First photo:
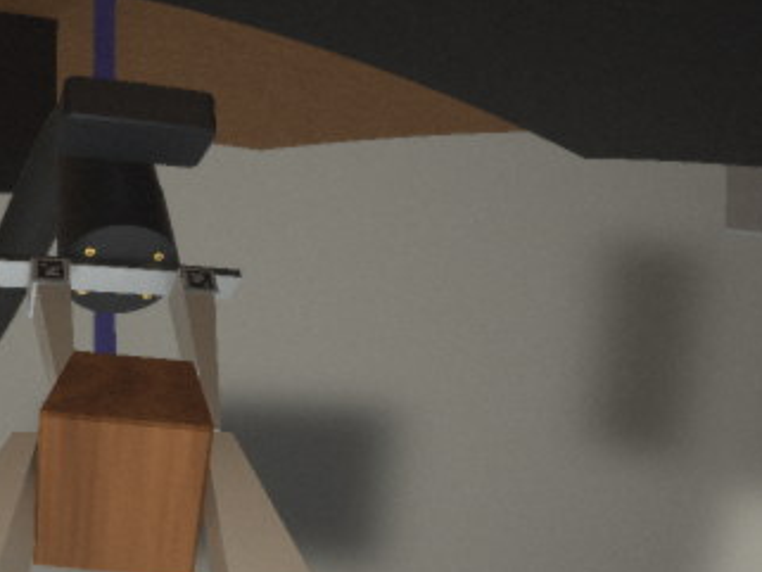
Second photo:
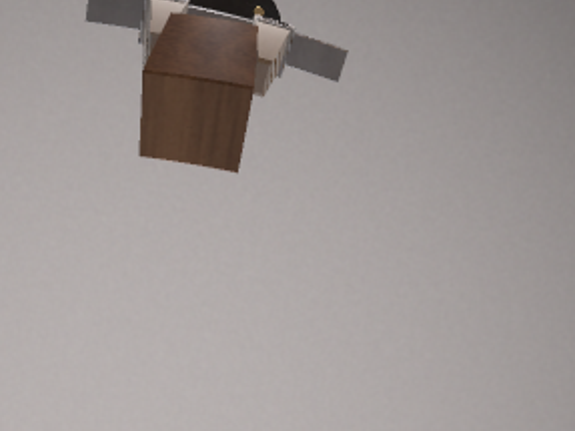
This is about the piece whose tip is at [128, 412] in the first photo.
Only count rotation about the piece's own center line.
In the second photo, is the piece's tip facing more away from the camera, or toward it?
toward
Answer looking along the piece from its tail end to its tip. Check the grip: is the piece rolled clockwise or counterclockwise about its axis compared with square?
clockwise
